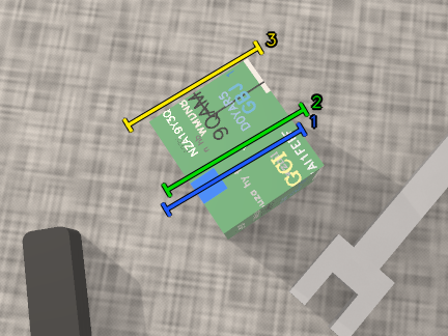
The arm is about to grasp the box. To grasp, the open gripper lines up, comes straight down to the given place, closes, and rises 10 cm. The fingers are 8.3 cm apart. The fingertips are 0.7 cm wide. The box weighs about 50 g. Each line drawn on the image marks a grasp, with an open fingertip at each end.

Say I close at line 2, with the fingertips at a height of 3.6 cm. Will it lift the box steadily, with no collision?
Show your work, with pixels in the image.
Open fingertips: [166, 190] and [303, 109]
Way in: clear.
The fingers overlap it by 1.5 cm from their tips.
Width at the pads: 5.9 cm
Once gripped, the pads press on it head-on.
Weight: about 50 g
Center of mass: [237, 154], 0.1 cm horizontally from the middle of where it's gripped
The pads can hold that.
Answer: Yes
